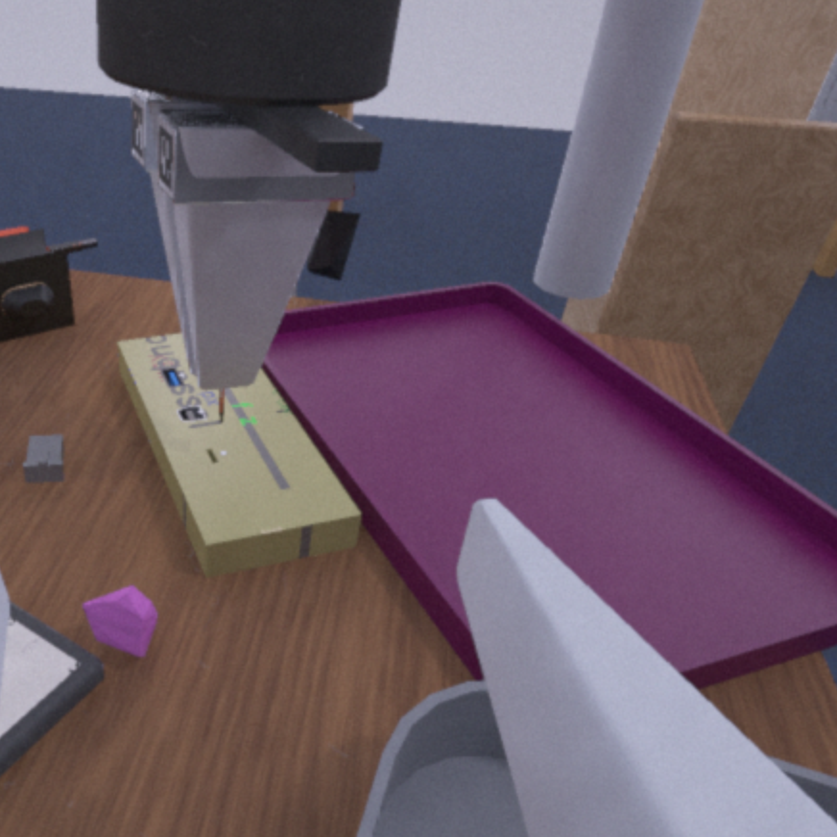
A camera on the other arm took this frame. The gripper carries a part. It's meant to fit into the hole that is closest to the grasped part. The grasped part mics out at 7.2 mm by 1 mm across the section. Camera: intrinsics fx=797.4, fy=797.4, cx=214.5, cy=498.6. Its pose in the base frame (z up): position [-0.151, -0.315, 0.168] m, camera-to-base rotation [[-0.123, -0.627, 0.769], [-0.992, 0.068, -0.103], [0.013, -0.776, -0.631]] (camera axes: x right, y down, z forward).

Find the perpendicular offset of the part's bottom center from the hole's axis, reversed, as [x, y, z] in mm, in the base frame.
[-0.8, 3.2, 0.0]

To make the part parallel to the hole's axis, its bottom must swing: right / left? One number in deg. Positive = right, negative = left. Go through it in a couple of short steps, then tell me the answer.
Bottom at (222, 416)
10 mm back along its center line: (221, 390)
If it were straight, that would be at (222, 389)
The difference has a component of 1.5 px left
At about 3.21 px/mm, that's 1.5 / 3.21 = 0.5 mm
Its back end leans asin(0.5 / 10) = 3° that way, so its bottom points right
=> -3

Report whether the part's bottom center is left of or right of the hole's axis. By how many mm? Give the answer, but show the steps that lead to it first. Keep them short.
Bottom at (222, 416), hole at (212, 455)
Gap along the axis ≈ 14.7 mm
Pushed straight in, it lands at (221, 453)
Its miss has a component of 9.3 px right
Scale that way ≈ 3.02 px/mm
Offset = 9.3 / 3.02 = 3.1 mm
=> Right, 3.1 mm

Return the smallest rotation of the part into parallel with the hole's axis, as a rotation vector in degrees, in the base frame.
[3, 3, 0]

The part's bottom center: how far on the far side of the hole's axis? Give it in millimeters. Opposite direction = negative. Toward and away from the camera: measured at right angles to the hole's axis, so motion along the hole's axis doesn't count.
1.2

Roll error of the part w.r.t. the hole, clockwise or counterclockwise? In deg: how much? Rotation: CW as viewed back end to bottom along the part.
Can't tell exactly from this view: probably between 30° clockwise and 5° counterclockwise. I'd look again from closer, or from another side.

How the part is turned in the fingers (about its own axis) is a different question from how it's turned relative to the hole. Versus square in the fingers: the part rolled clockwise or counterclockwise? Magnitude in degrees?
Unclear from this view: somewhere between 50° clockwise and 15° clockwise. A closer look or another angle would help.

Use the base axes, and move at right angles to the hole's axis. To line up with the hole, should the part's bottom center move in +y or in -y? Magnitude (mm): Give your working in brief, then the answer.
Move right ≈ -3.1 mm, along [-0.13, -0.99, 0.00]
Move away from the camera ≈ -1.2 mm, along [0.99, -0.13, 0.00]
y: -3.1 × -0.99 + -1.2 × -0.13 = 3.2 mm
=> +y, 3.2 mm
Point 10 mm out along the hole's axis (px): (212, 430)
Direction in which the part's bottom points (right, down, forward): [0.04, 0.74, 0.67]
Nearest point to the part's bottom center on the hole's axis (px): (212, 418)
